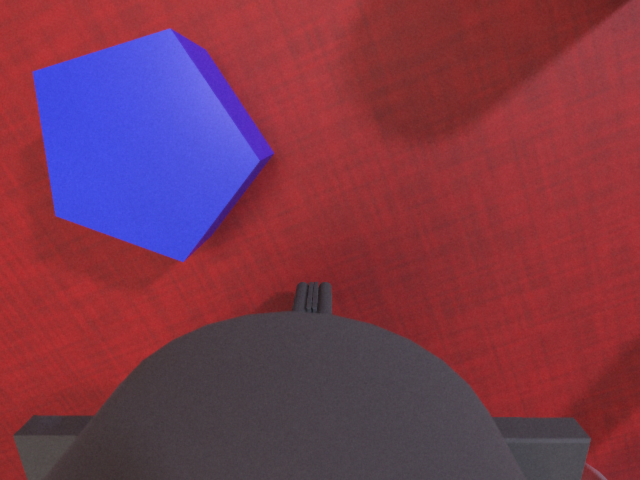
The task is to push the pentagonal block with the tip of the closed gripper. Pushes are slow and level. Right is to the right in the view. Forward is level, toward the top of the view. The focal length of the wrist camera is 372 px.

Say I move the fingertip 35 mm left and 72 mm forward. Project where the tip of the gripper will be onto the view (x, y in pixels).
(212, 106)

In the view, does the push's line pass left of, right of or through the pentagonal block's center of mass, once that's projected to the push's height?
Right of it

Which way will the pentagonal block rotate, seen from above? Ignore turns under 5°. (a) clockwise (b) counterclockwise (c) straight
b

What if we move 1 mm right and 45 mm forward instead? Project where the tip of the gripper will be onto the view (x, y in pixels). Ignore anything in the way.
(317, 184)

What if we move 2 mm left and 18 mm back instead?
(310, 337)

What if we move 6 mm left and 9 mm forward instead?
(299, 275)

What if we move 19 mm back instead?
(314, 339)
